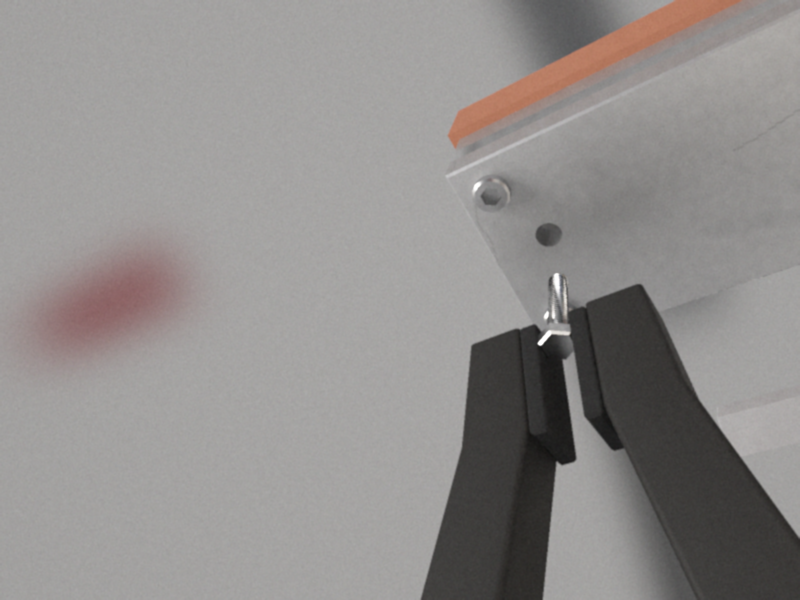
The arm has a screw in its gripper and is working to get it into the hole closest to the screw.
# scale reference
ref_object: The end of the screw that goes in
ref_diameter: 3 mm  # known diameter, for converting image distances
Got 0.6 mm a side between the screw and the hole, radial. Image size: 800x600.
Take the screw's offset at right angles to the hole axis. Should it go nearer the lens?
Yes
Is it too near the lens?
No
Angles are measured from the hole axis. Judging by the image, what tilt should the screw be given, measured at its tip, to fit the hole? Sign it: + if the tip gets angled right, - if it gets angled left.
2°
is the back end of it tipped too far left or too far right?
right
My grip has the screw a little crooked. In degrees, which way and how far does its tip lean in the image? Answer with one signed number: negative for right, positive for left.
2°
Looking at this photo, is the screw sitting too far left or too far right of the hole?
It's sitting too far right.
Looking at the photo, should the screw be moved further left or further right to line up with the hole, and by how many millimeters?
Further left, 2 mm
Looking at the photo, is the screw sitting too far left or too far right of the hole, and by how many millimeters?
Too far right, 2 mm
